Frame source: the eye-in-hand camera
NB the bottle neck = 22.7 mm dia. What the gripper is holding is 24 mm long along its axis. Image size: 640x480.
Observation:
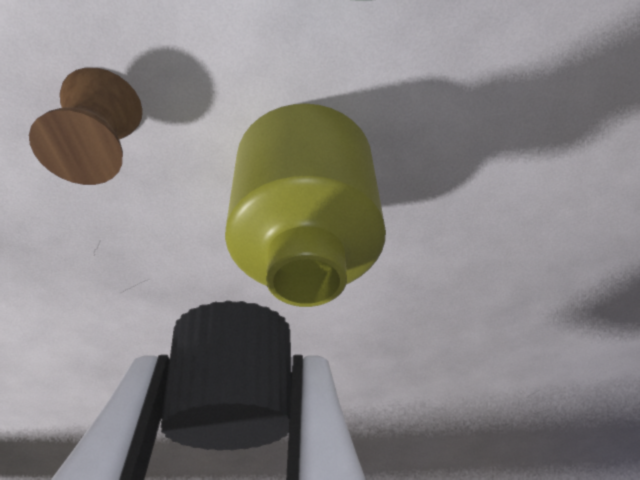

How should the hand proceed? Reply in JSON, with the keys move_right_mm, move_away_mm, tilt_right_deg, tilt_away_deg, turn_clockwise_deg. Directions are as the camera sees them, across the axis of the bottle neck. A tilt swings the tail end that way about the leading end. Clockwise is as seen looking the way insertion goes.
{"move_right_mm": 18.6, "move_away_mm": 1.4, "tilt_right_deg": -3, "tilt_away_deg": -6, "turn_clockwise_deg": 0}
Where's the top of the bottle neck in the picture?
(306, 282)
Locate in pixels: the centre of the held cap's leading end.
(232, 332)
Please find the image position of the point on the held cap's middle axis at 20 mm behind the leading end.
(229, 412)
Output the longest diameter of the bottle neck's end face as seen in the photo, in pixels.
78 px
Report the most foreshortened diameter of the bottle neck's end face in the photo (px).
52 px
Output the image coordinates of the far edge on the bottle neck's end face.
(303, 307)
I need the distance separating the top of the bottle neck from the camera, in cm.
14.1 cm
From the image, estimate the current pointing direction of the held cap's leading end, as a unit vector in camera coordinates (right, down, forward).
[-0.07, -0.77, 0.64]
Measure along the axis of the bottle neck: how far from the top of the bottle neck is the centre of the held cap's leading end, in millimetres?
18.5 mm
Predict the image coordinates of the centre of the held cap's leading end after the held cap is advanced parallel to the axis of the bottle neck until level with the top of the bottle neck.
(239, 276)
